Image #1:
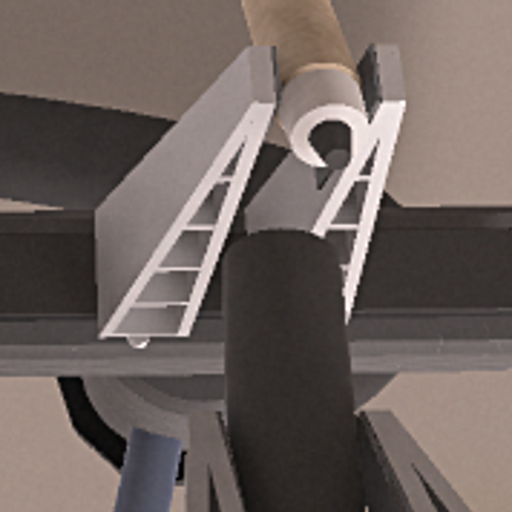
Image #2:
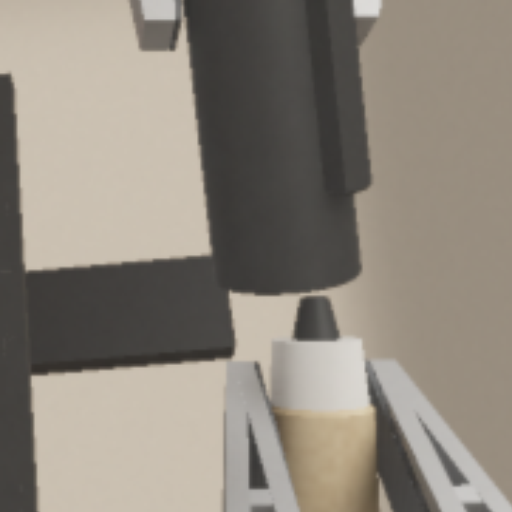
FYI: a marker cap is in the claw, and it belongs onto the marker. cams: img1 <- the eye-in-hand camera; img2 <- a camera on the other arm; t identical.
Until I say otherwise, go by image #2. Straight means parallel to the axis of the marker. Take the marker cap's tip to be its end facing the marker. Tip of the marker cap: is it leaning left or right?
Right.
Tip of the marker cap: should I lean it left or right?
Left.
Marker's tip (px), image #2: (314, 296)
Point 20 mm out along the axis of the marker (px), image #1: (374, 268)
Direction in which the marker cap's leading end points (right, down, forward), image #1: [0.09, -0.73, 0.68]
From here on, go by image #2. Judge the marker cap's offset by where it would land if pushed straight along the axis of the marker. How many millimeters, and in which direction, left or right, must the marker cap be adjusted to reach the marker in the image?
3 mm, right
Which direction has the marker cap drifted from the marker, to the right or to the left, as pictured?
It has drifted to the left.
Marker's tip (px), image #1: (338, 159)
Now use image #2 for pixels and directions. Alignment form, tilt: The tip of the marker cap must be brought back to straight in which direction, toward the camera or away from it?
The tip must be brought back 12° toward the camera.
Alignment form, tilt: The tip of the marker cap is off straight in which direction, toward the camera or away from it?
The tip is off straight by 12° away from the camera.
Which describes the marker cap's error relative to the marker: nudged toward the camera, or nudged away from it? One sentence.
It's nudged toward the camera.
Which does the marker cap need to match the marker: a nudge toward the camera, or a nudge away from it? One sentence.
It needs a nudge away from the camera.
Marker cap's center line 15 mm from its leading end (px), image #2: (272, 137)
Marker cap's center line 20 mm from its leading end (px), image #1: (288, 394)
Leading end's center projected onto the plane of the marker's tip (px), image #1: (277, 247)
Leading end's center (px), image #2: (287, 276)
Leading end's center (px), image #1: (281, 261)
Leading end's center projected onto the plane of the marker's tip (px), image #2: (288, 304)
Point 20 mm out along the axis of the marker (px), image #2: (307, 128)
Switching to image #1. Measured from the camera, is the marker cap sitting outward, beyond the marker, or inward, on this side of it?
Outward
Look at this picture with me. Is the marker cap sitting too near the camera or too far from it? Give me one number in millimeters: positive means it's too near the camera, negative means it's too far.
-12 mm
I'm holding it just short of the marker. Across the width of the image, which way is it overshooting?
To the left.
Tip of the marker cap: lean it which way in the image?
Left
